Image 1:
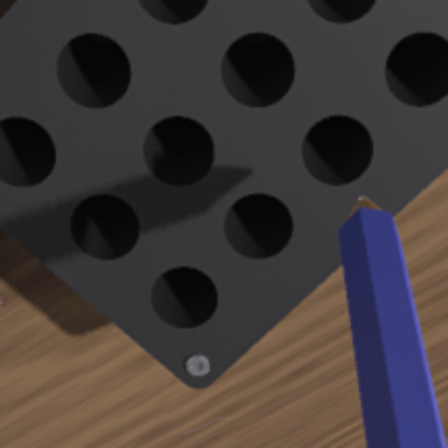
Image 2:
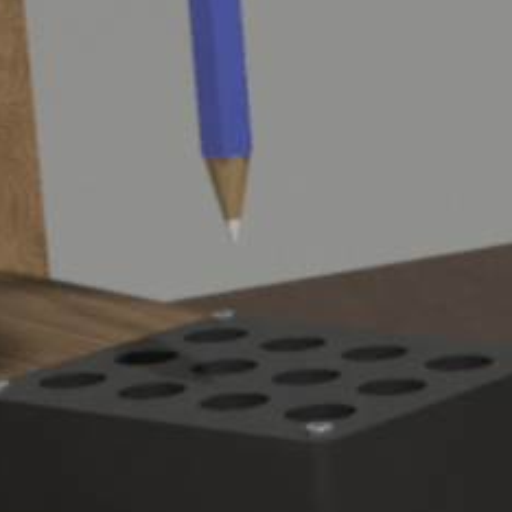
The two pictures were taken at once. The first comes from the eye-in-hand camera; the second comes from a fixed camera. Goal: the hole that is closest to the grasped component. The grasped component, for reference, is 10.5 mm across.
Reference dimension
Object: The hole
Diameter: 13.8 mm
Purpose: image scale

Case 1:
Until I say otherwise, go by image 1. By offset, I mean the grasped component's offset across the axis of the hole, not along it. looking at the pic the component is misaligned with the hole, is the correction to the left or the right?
to the left
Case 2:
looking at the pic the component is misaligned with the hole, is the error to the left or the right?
to the right
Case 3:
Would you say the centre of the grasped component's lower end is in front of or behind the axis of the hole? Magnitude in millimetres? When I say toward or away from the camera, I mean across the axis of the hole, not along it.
in front, 1.8 mm
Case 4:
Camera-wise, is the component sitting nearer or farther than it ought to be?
nearer
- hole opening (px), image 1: (337, 150)
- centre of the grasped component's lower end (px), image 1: (362, 198)
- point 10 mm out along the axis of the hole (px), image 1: (340, 168)
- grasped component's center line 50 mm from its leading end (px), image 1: (385, 326)
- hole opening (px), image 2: (234, 401)
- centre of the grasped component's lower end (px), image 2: (234, 240)
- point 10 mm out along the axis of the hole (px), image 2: (230, 350)
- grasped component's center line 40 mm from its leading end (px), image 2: (216, 26)
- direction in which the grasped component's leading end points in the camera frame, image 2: [0.07, 0.97, 0.23]
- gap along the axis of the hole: 31.3 mm
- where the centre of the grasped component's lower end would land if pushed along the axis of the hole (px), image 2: (247, 403)
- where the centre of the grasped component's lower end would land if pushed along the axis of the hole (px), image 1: (351, 138)
